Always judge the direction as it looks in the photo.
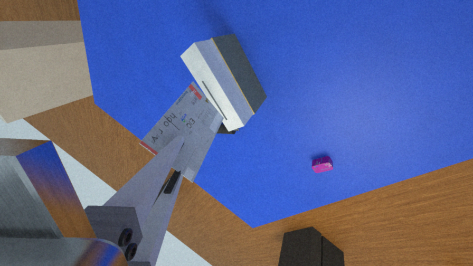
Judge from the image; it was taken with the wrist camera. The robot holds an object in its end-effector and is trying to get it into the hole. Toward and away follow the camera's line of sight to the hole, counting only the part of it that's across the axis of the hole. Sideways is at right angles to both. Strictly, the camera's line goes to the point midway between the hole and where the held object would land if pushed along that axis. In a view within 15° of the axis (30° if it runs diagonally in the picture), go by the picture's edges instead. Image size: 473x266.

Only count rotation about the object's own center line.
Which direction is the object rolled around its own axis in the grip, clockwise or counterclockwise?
counterclockwise

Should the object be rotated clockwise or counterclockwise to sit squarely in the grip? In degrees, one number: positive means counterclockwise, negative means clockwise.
-32
